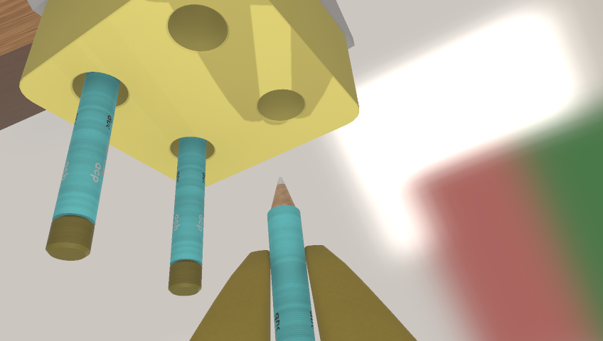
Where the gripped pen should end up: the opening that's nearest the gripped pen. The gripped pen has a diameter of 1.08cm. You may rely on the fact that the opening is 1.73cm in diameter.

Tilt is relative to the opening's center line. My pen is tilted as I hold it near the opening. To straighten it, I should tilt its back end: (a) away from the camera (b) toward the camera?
a
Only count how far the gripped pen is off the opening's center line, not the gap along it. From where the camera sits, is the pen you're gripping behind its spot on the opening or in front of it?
Behind
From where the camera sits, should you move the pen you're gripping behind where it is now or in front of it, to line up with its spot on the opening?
In front
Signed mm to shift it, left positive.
-2.1 mm
